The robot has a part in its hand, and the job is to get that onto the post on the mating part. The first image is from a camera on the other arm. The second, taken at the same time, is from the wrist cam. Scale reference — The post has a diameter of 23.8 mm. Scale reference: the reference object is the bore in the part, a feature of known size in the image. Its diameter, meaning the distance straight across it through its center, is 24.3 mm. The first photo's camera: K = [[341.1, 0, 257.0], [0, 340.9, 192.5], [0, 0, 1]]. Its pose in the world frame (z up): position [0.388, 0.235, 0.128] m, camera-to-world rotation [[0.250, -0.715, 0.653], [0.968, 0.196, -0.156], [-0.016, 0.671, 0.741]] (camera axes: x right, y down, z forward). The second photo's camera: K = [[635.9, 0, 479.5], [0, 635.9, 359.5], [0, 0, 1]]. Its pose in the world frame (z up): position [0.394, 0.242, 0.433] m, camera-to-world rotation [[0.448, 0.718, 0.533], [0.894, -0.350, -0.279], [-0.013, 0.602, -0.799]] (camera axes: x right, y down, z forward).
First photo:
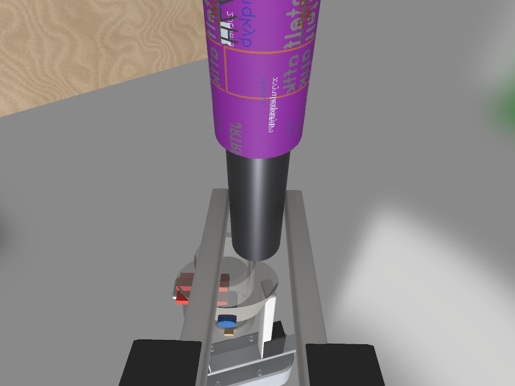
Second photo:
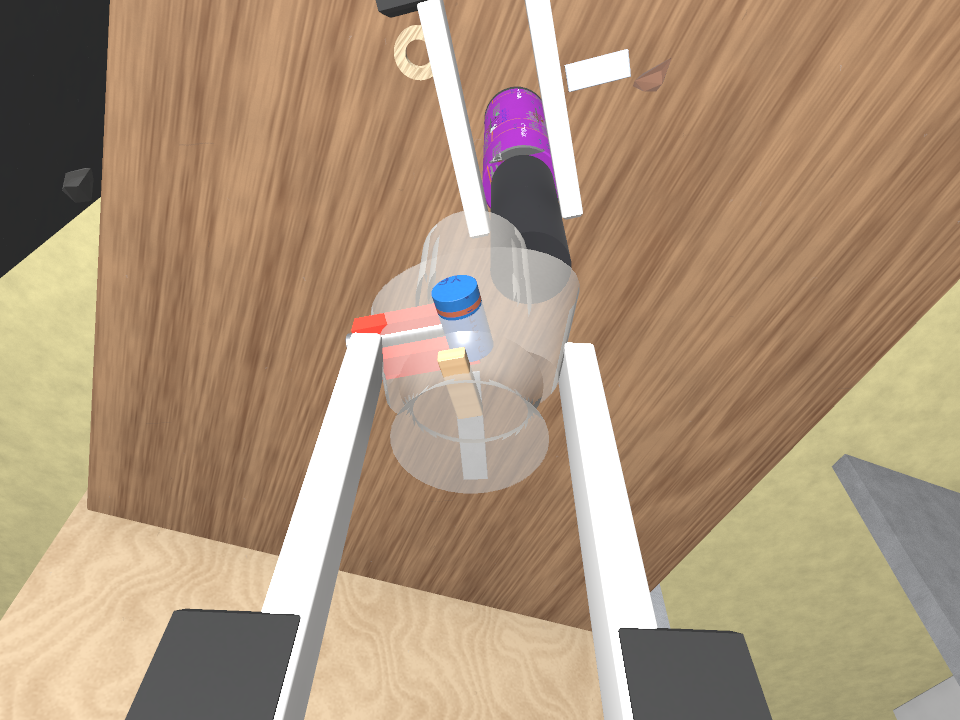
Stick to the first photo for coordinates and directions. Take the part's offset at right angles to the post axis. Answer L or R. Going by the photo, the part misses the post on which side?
L

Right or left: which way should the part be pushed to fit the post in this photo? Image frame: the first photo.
It should be pushed to the right.

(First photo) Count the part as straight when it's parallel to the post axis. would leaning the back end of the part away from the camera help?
no

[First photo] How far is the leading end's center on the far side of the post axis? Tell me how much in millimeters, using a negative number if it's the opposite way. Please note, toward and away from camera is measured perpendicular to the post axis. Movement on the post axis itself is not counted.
-7.5
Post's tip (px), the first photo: (256, 240)
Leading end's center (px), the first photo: (225, 258)
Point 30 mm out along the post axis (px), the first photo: (255, 271)
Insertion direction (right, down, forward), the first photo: [0.02, -0.68, -0.73]
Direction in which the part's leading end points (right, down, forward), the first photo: [0.02, -0.64, -0.76]
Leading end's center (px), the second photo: (474, 258)
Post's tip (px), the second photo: (530, 269)
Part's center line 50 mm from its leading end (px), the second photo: (471, 371)
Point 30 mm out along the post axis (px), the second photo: (536, 324)
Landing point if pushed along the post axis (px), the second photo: (475, 252)
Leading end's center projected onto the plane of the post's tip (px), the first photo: (224, 254)

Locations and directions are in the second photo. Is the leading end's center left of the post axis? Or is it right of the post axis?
Left

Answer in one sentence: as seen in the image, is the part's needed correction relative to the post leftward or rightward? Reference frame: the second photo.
Its needed correction is rightward.
